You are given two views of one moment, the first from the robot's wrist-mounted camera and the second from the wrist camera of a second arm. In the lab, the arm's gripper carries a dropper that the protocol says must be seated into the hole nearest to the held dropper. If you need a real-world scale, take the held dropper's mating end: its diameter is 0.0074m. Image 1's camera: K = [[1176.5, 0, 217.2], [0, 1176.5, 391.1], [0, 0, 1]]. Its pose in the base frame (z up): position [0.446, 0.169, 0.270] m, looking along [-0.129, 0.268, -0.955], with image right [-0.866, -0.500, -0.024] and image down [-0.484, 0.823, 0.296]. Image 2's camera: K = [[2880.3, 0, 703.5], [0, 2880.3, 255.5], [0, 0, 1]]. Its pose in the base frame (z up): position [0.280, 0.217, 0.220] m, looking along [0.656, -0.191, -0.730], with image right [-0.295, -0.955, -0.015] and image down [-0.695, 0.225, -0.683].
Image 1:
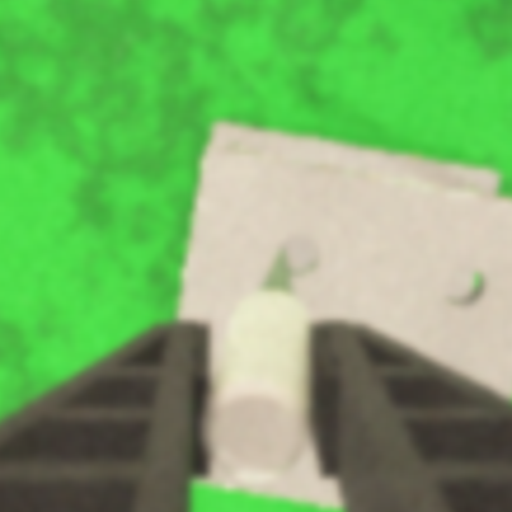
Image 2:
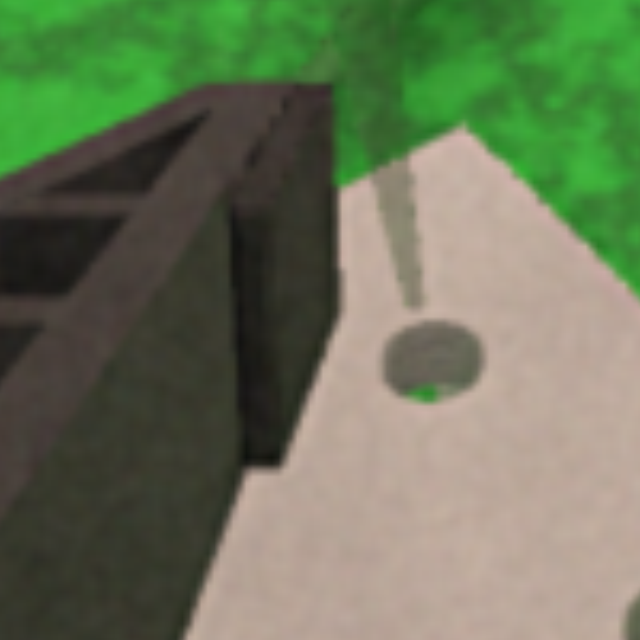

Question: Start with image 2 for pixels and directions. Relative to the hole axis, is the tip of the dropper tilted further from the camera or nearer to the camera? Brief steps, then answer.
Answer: If it were straight, the dropper would be seen about 43° from end-on
It's seen about 45° from end-on
Its rear end leans 45 - 43 = 2° further from the camera, so its tip points nearer to the camera
Answer: nearer
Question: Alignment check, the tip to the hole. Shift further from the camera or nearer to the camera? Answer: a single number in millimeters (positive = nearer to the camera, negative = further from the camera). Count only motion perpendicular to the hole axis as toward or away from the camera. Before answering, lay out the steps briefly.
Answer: Tip at (414, 303), hole at (432, 360)
Gap along the axis ≈ 3.0 mm
Pushed straight in, it lands at (418, 331)
Its miss has a component of 31.1 px further from the camera
Scale that way ≈ 10.21 px/mm
Offset = 31.1 / 10.21 = 3.0 mm
Answer: 3.0
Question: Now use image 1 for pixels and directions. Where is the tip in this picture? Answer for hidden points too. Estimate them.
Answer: (283, 251)
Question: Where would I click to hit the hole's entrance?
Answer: (298, 255)
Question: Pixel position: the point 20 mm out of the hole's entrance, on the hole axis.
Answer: (303, 278)
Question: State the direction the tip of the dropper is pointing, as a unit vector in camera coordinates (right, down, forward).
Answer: [0.08, -0.30, 0.95]
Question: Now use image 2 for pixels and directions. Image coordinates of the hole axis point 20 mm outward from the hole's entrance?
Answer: (407, 166)
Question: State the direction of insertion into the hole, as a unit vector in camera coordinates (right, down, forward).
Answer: [0.01, 0.68, 0.73]
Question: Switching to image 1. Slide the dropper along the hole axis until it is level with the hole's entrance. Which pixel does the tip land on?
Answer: (282, 248)
